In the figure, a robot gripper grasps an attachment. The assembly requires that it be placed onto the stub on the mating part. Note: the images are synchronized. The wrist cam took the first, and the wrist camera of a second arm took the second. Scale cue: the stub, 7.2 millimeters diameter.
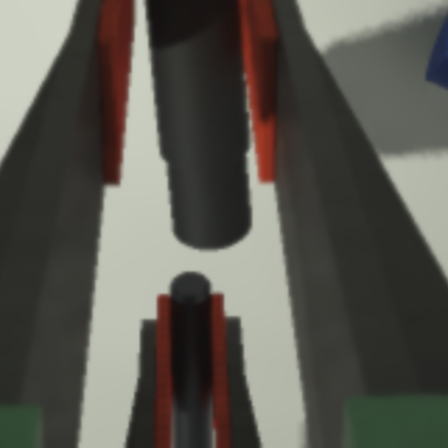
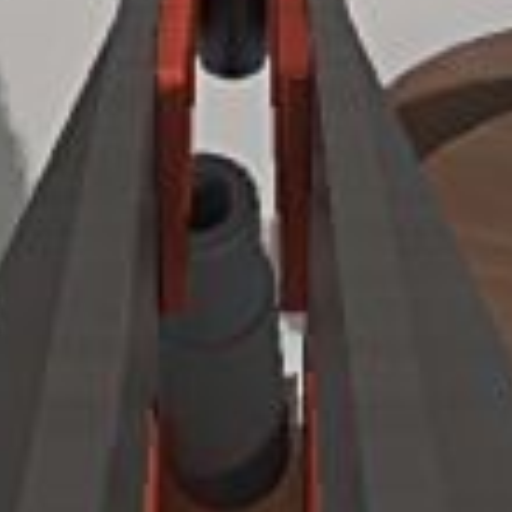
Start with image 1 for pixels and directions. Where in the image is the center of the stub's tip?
[190, 283]
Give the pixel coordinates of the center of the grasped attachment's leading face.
[212, 225]
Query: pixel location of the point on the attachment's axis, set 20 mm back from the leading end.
[201, 109]
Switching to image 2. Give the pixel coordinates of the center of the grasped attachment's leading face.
[196, 201]
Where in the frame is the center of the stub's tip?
[232, 62]
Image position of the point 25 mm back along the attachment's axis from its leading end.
[215, 351]
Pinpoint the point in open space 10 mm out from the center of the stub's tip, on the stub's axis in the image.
[232, 138]
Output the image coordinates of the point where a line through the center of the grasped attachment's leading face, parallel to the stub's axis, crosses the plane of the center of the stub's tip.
[194, 90]
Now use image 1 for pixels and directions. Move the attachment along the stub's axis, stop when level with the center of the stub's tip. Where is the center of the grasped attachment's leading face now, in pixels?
[213, 301]
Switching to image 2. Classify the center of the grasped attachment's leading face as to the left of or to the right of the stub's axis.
Left
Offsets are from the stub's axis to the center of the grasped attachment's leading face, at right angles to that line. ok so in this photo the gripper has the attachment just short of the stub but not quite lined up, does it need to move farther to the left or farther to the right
farther to the right
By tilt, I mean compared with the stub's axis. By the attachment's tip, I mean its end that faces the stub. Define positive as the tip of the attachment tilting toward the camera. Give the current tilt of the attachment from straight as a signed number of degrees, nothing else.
6
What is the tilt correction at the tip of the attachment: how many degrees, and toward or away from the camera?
6° away from the camera
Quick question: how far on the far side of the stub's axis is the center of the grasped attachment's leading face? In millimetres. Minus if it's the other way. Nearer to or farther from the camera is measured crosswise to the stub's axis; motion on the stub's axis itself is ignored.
-4
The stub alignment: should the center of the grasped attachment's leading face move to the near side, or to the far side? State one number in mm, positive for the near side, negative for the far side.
-4
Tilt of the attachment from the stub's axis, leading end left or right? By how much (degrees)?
4 degrees left
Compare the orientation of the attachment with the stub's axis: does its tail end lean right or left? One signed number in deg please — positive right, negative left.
+4
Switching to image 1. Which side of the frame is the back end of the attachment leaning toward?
Left
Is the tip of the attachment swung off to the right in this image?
Yes.
